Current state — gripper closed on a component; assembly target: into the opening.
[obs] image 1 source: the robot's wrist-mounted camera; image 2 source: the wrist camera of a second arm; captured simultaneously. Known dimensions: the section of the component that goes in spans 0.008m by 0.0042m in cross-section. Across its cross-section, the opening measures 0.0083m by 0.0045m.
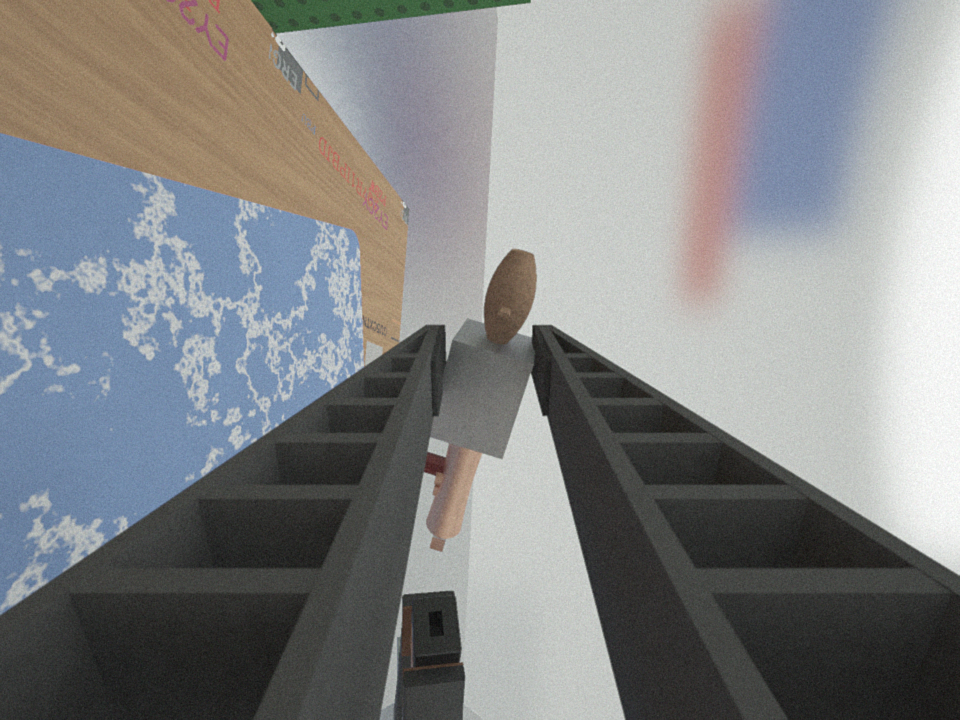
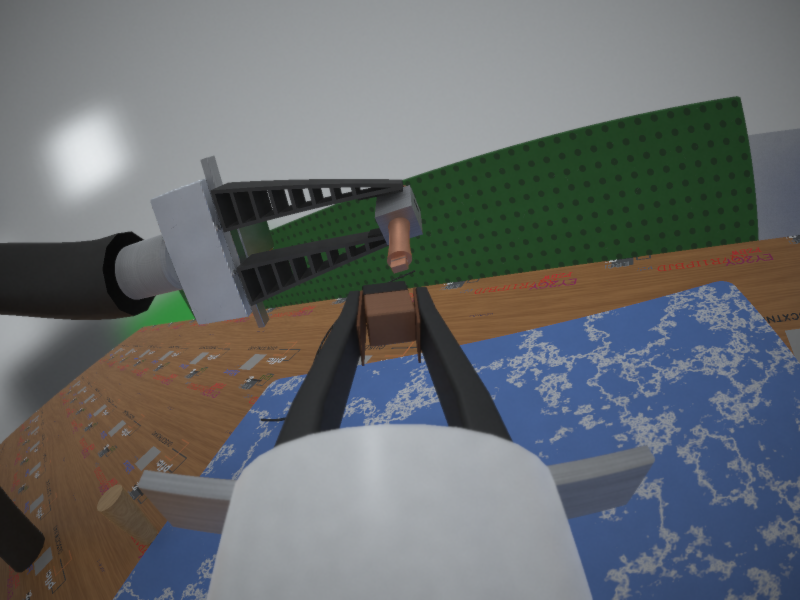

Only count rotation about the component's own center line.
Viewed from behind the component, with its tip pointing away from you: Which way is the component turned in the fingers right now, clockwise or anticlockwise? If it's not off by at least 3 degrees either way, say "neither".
Clockwise
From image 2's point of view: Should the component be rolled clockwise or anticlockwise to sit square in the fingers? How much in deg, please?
Clockwise, 8.2 degrees
